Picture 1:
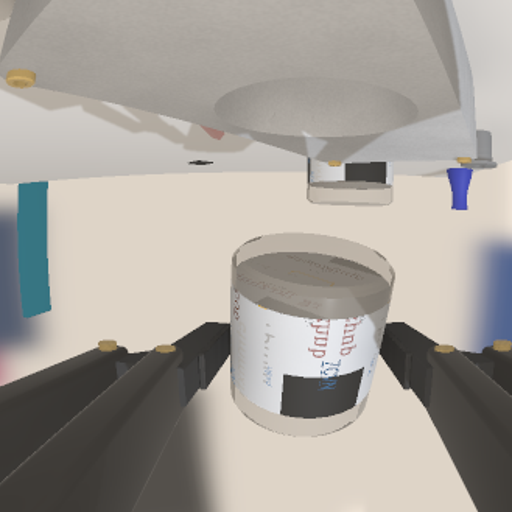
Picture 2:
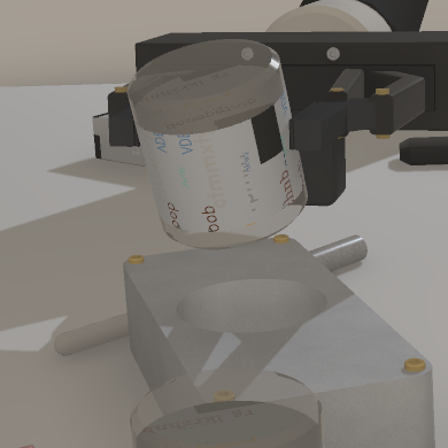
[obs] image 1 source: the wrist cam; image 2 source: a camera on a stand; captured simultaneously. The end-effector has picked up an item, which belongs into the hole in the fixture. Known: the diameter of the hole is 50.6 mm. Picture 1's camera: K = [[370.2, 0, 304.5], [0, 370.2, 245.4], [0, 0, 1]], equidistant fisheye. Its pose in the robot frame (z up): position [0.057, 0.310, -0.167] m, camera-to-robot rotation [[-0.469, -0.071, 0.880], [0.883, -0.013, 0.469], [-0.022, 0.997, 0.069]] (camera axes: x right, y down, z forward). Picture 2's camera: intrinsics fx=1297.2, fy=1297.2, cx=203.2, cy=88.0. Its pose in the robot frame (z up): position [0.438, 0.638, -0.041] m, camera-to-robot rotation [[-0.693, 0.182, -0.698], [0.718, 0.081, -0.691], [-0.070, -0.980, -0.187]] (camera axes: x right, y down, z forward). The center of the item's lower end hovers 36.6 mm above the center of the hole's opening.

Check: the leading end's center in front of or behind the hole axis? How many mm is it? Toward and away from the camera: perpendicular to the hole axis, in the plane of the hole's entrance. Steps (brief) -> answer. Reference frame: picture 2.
Picture 2: leading end at x=235, y=212, hole at x=251, y=304
Picture 1: leading end at x=315, y=255, hole at x=316, y=114
Let g be the gap along the axis, d the offset away from picture 2's camera, and s the offset to the right in picture 2
s ≈ -3.3 mm
In picture 2 it looks 29.1 mm out along the axis: 0.94 g + 0.35 d = 29.1
In picture 1 it looks 39.5 mm out along the axis: 0.96 g - 0.27 d - 0.07 s = 39.5
Solving: g = 36.6 mm, d = -15.2 mm
Final answer: In front, 15.2 mm
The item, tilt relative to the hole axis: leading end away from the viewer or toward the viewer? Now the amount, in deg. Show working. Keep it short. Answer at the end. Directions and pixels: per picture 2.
If it were straight, the item would be seen about 74° from end-on
It's seen about 61° from end-on
Its back end leans 74 - 61 = 13° toward the viewer, so its leading end points away from the viewer
Final answer: Away, 13°
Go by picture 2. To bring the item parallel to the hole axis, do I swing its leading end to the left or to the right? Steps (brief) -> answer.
Leading end at x=235, y=212
50 mm back along its center line: x=202, y=71
If it were straight, that would be at x=224, y=58
The difference has a component of 22.9 px to the left
At about 3.25 px/mm, that's 22.9 / 3.25 = 7.0 mm
Its back end leans asin(7.0 / 50) = 8° that way, so its leading end points to the right
Final answer: Left
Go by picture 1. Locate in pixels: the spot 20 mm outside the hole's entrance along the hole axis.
x=314, y=193
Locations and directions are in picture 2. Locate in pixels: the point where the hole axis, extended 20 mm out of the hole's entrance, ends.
x=247, y=247
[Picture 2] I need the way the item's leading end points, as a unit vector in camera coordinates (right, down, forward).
[0.21, 0.90, 0.39]
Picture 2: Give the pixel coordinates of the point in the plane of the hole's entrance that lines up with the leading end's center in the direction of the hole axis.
x=242, y=321
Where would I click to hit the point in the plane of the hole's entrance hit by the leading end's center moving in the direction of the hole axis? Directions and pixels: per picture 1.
x=317, y=129
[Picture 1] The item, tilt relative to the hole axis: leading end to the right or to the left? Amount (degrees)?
Right, 5°
